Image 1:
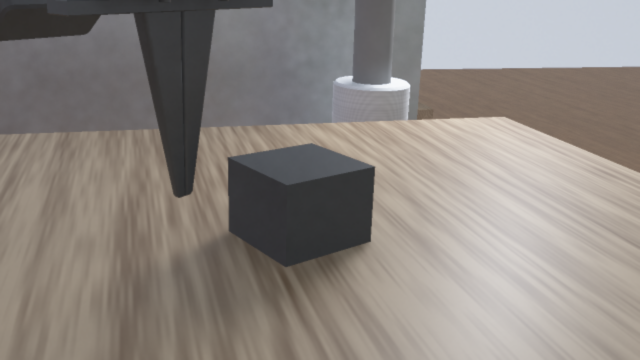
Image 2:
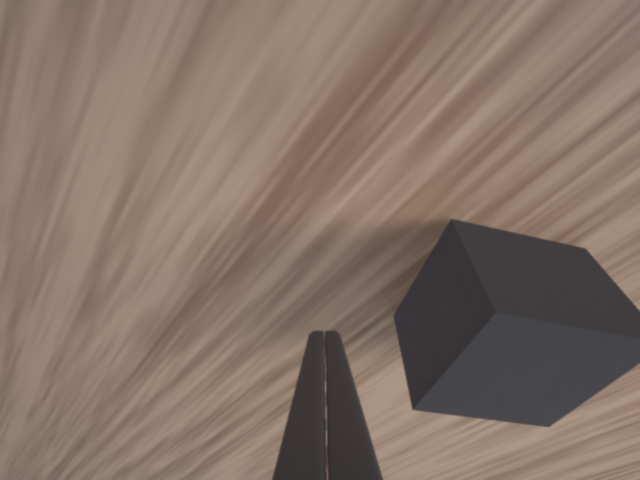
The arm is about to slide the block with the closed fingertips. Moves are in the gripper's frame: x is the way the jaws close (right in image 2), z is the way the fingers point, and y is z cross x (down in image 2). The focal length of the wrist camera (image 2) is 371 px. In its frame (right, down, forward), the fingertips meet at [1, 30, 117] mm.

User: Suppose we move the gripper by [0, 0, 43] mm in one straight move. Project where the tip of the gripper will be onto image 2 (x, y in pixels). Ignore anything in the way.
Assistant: [322, 245]

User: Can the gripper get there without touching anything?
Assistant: No

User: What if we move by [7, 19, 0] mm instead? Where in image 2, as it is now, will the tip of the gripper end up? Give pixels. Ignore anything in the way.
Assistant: [346, 367]
